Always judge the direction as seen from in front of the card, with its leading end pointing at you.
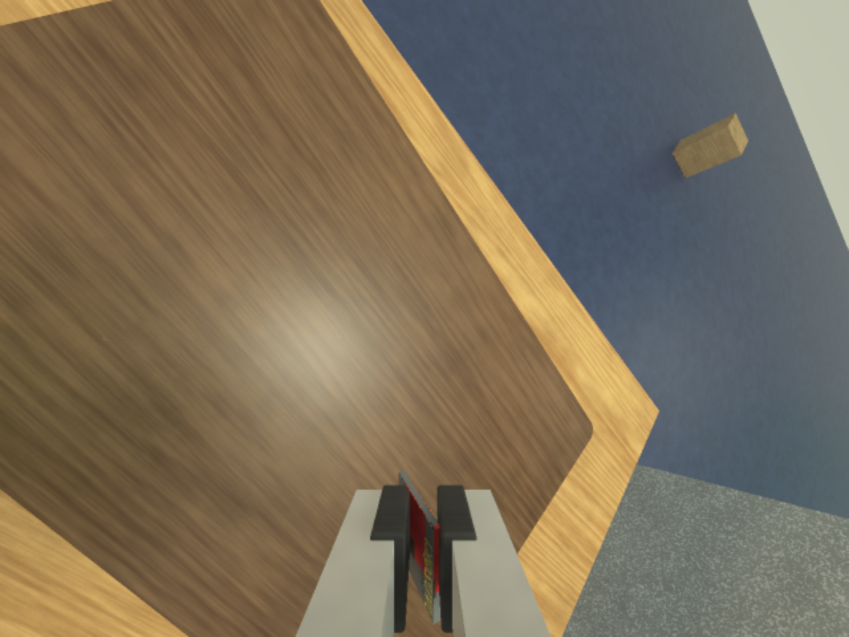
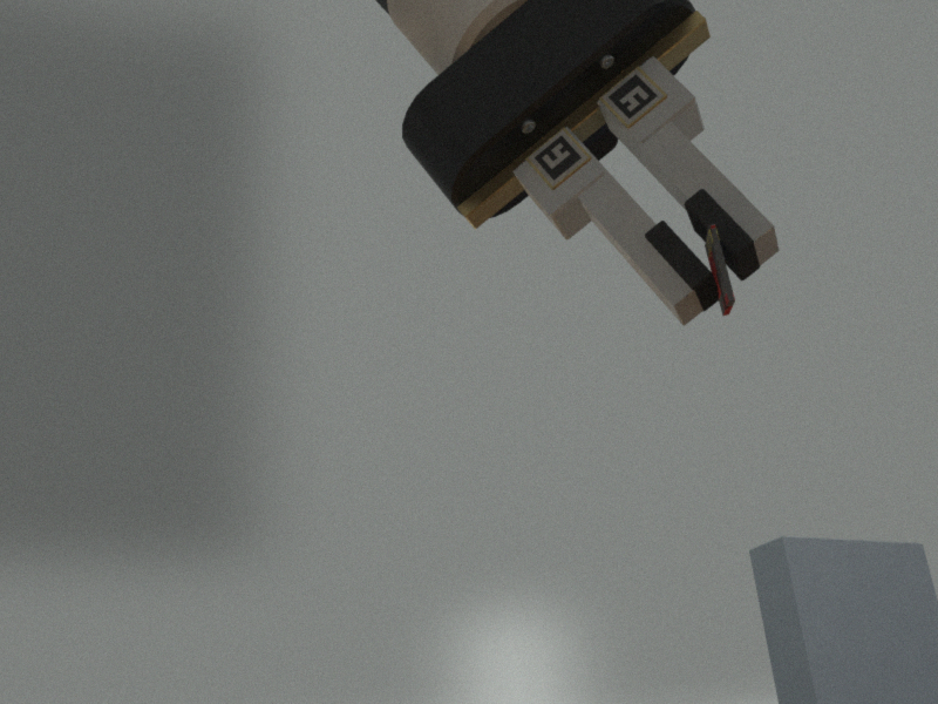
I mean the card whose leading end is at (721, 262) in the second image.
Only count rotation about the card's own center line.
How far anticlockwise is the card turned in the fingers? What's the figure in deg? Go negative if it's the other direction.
-25
